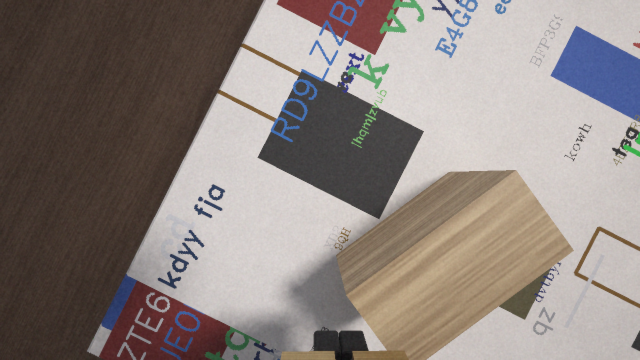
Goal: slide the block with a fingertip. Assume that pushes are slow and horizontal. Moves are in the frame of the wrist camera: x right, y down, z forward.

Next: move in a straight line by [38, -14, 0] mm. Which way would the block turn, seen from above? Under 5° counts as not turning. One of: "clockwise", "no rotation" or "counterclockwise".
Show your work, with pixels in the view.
The push goes from [338, 357] to [427, 324].
In the view, it goes mostly right.
The center of mass is at [431, 253]. Projected to the push's height, it's at [456, 269].
The push's line passes below the center of mass.
Pushing right, below the center of mass, turns it counterclockwise.
Answer: counterclockwise

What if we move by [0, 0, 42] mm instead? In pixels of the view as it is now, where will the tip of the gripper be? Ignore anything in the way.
[334, 315]
